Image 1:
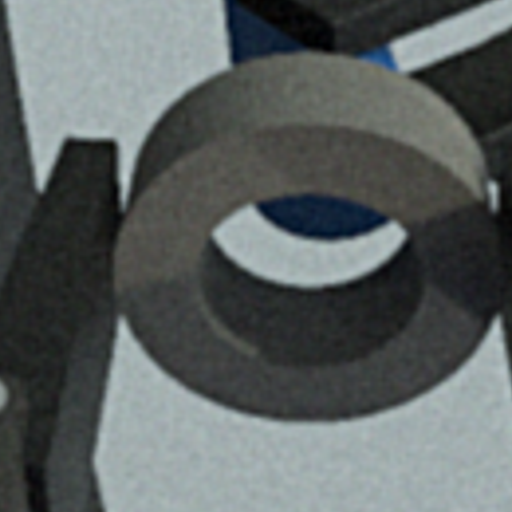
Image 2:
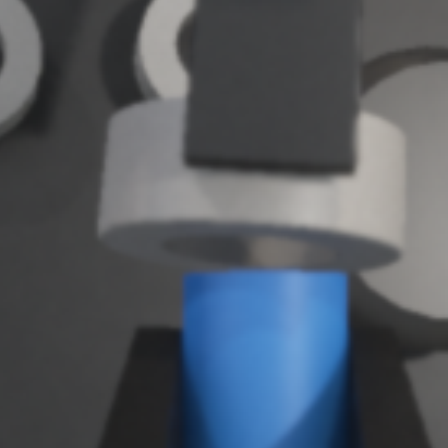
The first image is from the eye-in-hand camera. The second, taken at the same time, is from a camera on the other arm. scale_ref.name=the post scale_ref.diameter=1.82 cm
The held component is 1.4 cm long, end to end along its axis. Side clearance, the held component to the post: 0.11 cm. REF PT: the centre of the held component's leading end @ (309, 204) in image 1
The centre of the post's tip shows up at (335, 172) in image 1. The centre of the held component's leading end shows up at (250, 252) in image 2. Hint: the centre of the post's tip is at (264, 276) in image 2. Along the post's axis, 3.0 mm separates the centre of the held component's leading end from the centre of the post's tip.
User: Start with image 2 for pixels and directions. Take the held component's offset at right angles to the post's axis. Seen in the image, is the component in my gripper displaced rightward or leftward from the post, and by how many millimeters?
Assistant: Leftward, 2 mm

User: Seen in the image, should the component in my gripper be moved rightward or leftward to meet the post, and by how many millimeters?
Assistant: Rightward, 2 mm

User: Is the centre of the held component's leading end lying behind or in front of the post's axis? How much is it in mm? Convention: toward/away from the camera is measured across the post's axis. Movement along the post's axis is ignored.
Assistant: 3 mm behind

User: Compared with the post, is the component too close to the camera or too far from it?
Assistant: Too far

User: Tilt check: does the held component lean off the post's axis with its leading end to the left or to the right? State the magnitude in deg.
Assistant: 3° left

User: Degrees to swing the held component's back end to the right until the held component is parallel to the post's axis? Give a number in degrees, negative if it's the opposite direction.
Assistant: -3

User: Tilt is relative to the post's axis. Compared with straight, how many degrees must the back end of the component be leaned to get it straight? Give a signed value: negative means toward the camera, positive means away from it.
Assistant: -6°

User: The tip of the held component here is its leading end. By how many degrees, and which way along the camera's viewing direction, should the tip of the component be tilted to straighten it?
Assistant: 6° away from the camera
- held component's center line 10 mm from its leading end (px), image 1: (309, 260)
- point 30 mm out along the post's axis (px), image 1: (380, 364)
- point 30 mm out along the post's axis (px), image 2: (264, 26)
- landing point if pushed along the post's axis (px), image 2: (250, 277)
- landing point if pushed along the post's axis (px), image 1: (305, 187)

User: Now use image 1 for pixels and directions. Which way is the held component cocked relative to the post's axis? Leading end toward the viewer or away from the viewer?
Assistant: away

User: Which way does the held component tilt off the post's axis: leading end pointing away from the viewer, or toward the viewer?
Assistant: away
